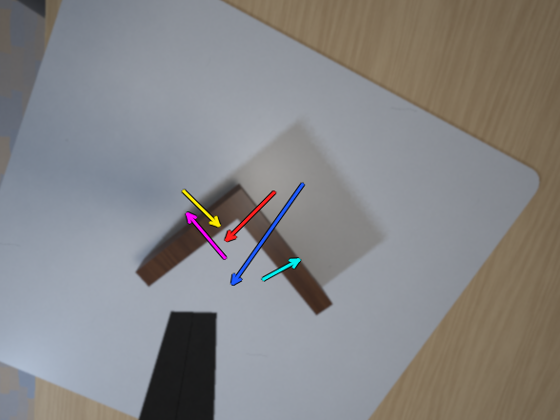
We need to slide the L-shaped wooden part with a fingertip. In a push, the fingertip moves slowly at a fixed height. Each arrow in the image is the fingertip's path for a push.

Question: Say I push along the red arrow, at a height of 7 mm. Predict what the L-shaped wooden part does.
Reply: It slides, and turns counterclockwise by about 25° (seen from above).
